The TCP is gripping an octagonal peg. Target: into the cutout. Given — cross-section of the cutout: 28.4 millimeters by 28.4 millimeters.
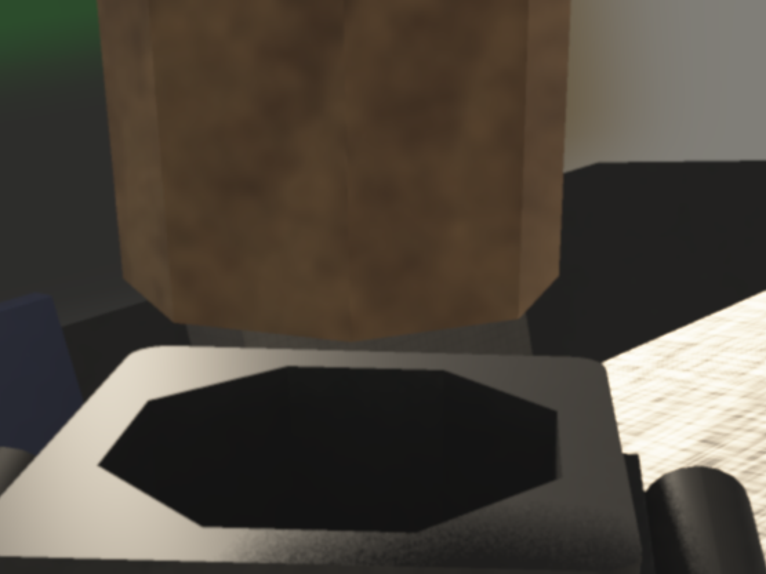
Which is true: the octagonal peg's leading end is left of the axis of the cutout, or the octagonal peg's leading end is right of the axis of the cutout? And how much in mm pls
Right, 1 mm

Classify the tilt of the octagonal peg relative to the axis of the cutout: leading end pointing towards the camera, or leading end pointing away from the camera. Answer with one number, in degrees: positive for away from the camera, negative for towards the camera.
0
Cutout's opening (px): (341, 436)
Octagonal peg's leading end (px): (345, 277)
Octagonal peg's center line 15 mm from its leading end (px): (339, 18)
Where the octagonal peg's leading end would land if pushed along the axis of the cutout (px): (350, 437)
